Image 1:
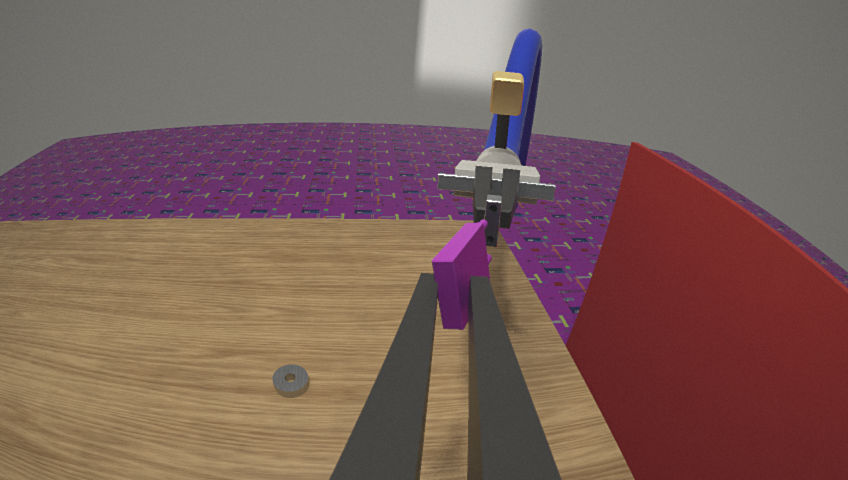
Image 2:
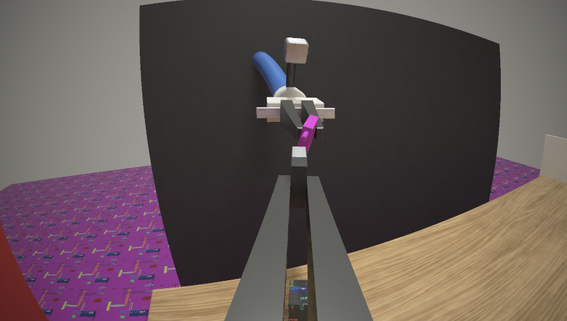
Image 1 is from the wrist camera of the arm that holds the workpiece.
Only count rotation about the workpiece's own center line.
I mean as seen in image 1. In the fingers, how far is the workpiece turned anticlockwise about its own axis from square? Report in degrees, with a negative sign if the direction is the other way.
12

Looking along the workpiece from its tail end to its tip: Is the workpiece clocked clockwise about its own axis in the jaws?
no

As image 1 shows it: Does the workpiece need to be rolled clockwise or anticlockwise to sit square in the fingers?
clockwise
